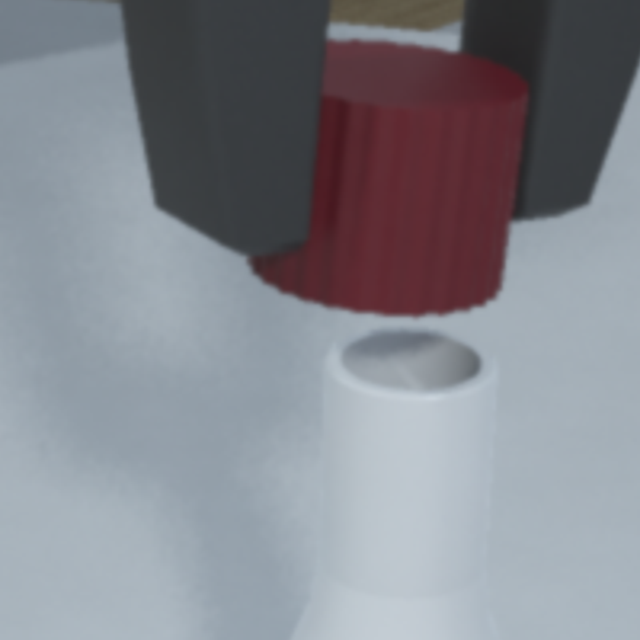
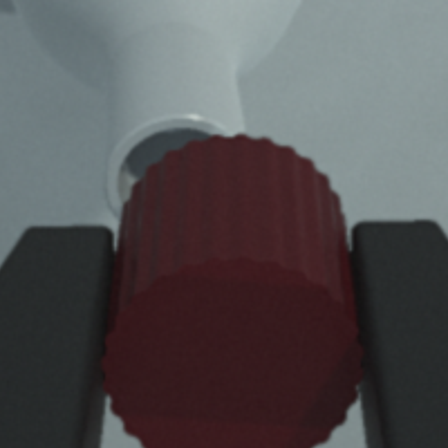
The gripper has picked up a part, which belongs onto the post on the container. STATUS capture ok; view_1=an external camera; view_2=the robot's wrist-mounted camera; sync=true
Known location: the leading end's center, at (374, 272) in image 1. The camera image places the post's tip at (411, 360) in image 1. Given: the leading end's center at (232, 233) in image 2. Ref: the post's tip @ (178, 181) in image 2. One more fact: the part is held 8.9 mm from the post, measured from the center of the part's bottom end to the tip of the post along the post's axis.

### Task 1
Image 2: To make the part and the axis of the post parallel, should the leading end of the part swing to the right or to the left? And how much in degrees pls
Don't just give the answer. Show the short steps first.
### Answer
Leading end at (232, 233)
10 mm back along its center line: (232, 312)
If it were straight, that would be at (243, 311)
The difference has a component of 10.7 px to the left
At about 12.15 px/mm, that's 10.7 / 12.15 = 0.9 mm
Its rear end leans asin(0.9 / 10) = 5° that way, so its leading end points to the right
Final answer: 5° left

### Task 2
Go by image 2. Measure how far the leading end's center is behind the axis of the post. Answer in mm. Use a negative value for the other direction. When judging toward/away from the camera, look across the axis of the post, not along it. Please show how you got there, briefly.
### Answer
Image 2: leading end at (232, 233), post at (178, 181)
Image 1: leading end at (374, 272), post at (411, 360)
Let g be the gap along the axis, d the offset away from image 2's camera, and s the offset to the right in image 2
s ≈ 4.5 mm
In image 2 it looks 4.9 mm out along the axis: 0.57 g + 0.82 d - 0.02 s = 4.9
In image 1 it looks 6.9 mm out along the axis: 0.91 g + 0.3 d - 0.28 s = 6.9
Solving: g = 9.0 mm, d = -0.2 mm
Final answer: -0.2

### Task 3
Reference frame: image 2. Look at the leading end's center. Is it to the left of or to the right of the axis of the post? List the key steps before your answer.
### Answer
Leading end at (232, 233), post at (178, 181)
Gap along the axis ≈ 8.9 mm
Pushed straight on, it lands at (224, 174)
Its miss has a component of 46.5 px to the right
Scale that way ≈ 10.39 px/mm
Offset = 46.5 / 10.39 = 4.5 mm
Final answer: right
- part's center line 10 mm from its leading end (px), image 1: (388, 151)
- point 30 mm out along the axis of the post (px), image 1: (428, 5)
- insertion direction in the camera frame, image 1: [-0.03, 0.89, 0.45]
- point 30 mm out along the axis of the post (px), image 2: (198, 425)
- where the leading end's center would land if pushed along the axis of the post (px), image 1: (370, 373)
